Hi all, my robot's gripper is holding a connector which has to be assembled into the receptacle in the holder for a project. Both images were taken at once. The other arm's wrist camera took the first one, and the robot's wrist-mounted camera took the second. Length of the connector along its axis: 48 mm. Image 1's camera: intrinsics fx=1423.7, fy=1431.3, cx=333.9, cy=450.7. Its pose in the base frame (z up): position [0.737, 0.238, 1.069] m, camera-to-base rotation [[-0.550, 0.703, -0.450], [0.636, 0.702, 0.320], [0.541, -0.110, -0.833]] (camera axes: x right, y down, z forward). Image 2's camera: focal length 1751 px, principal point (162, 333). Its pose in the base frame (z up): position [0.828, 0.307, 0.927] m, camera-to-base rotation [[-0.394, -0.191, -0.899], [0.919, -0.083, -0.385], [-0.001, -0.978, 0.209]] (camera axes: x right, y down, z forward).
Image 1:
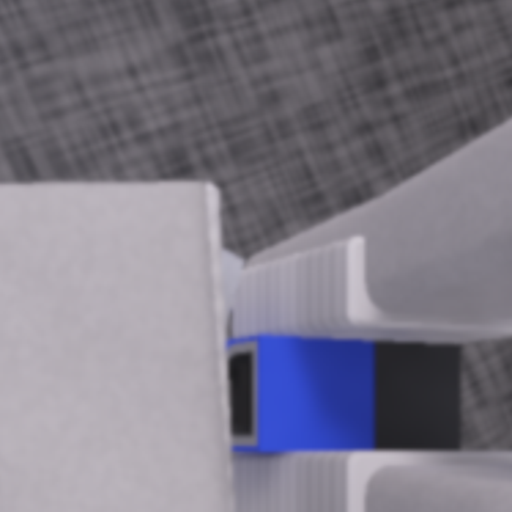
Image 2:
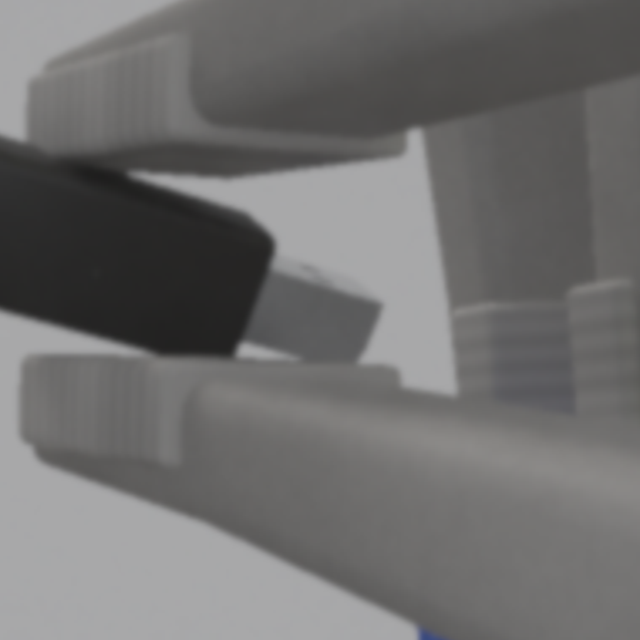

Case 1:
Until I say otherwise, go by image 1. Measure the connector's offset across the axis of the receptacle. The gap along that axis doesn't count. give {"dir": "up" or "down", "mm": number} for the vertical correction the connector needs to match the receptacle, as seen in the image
{"dir": "down", "mm": 9.6}

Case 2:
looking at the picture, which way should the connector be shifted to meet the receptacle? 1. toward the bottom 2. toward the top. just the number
1

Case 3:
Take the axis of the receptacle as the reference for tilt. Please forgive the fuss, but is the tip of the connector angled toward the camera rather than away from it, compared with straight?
No

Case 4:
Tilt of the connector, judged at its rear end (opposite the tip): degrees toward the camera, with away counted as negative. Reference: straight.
14°

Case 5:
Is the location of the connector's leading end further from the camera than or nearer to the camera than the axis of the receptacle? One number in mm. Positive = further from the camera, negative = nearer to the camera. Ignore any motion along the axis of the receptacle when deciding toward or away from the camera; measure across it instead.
-16.0

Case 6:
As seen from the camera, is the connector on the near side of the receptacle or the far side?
near

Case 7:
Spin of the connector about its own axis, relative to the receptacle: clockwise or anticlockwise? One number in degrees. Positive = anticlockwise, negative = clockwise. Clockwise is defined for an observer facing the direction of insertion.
-24

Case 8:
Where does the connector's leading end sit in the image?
(210, 291)

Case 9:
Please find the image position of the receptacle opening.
(236, 394)

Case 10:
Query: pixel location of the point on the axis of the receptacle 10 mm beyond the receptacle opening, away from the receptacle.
(144, 392)

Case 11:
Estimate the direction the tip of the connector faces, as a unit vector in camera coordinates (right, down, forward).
[0.72, 0.00, 0.69]

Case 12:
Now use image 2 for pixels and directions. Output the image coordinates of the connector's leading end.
(355, 327)

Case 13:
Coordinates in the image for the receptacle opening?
(511, 508)

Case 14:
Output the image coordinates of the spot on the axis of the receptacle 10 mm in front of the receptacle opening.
(412, 511)

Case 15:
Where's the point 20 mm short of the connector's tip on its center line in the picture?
(157, 268)

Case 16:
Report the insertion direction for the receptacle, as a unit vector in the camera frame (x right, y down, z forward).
[0.93, 0.01, 0.37]

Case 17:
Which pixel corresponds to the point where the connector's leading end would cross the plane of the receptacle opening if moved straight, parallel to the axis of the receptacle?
(455, 328)

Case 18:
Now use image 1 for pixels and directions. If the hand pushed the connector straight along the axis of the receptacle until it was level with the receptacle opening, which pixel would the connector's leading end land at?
(315, 297)

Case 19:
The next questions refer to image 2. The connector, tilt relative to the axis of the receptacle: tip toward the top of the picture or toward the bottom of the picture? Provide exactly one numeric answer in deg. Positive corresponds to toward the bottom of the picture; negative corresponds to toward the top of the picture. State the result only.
14

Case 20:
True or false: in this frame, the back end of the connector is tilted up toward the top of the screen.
True
